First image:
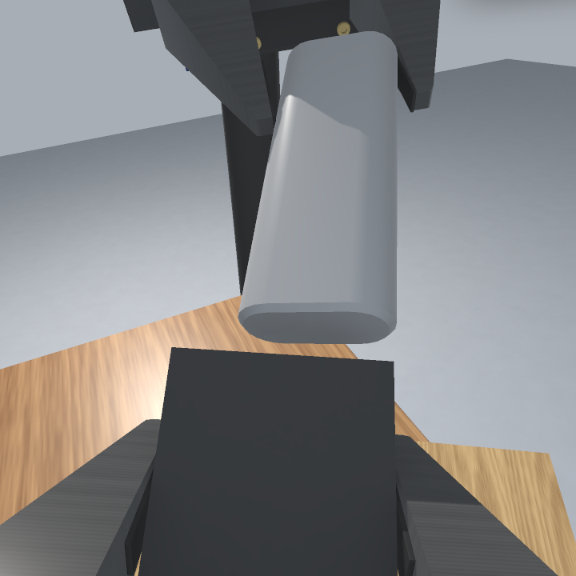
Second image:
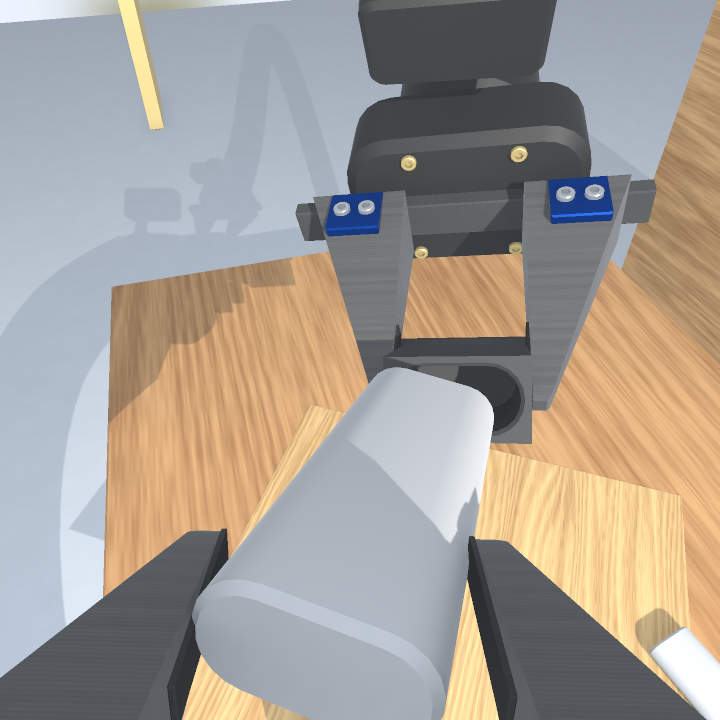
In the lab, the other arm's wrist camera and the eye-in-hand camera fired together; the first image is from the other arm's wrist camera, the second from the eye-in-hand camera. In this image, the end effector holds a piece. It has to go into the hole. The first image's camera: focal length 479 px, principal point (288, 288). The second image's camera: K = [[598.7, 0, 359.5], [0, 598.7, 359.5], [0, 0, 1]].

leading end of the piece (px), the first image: (314, 328)
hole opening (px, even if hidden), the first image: (281, 366)
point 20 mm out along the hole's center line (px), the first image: (288, 264)
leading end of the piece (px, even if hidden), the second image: (429, 406)
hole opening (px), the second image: (456, 399)
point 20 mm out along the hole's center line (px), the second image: (450, 416)
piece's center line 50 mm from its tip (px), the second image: (378, 519)
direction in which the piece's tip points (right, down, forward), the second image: [0.27, -0.28, 0.92]
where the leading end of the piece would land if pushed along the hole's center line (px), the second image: (433, 400)
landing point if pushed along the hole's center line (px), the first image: (312, 369)
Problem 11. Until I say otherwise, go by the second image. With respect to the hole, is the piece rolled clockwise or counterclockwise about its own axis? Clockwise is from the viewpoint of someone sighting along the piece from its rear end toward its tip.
clockwise
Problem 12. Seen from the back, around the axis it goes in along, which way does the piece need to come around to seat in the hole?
Counterclockwise
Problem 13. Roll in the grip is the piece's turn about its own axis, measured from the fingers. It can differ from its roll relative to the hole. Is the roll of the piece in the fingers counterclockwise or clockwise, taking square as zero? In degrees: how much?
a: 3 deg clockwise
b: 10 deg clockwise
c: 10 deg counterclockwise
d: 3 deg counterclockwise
b
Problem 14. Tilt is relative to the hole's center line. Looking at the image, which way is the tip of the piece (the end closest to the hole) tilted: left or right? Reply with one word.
right
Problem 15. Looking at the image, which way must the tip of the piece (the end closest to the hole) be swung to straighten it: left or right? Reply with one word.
left
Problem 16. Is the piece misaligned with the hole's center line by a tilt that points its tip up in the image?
yes
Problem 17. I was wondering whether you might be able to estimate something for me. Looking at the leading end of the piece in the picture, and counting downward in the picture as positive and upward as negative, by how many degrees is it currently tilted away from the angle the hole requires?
-10°
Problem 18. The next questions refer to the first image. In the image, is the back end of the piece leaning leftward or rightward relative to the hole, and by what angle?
Rightward, 3°
